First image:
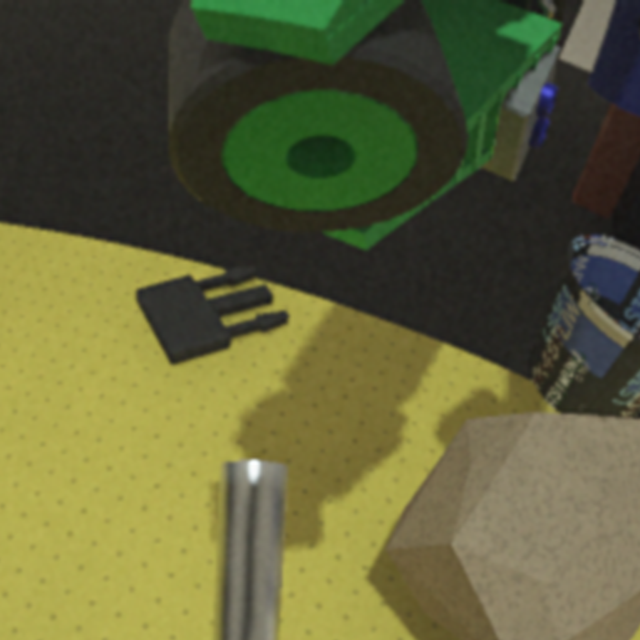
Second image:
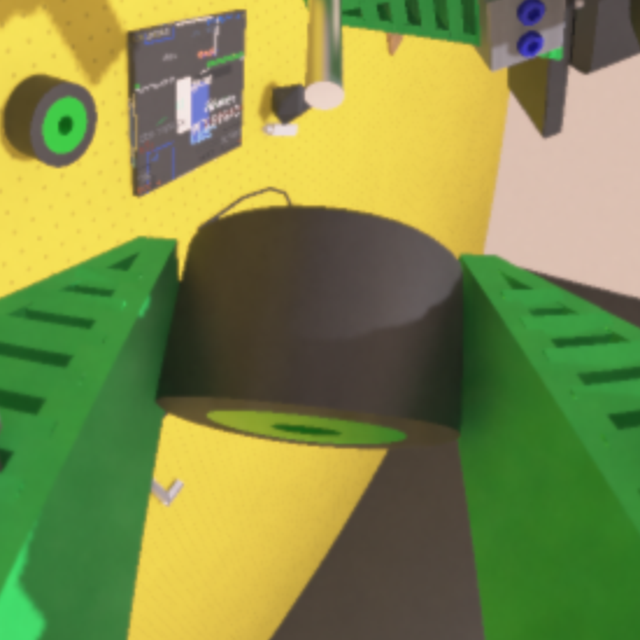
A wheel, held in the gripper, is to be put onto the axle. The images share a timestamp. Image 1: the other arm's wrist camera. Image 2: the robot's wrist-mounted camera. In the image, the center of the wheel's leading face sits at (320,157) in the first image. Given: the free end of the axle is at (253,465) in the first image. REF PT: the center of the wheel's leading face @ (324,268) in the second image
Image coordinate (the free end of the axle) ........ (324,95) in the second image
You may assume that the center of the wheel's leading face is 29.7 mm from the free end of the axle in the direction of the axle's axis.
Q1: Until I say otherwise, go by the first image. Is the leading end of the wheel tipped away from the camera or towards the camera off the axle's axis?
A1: Towards

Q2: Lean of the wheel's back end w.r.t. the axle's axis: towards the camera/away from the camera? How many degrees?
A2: Away, 5°

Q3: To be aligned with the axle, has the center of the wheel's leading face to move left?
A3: Yes

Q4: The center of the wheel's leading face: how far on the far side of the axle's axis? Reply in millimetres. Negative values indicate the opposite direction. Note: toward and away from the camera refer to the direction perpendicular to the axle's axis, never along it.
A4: -1

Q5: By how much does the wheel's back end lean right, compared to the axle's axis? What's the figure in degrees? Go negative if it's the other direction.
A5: -4

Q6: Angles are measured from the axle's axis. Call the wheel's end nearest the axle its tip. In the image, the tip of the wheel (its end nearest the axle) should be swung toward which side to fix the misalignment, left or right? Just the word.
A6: left
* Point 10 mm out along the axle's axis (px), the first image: (258,350)
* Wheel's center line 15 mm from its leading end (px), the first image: (304,59)
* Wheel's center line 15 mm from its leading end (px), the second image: (308,413)
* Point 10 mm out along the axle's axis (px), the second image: (323,151)
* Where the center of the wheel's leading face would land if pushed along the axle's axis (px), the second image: (326,67)
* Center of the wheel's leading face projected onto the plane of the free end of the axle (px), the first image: (320,467)
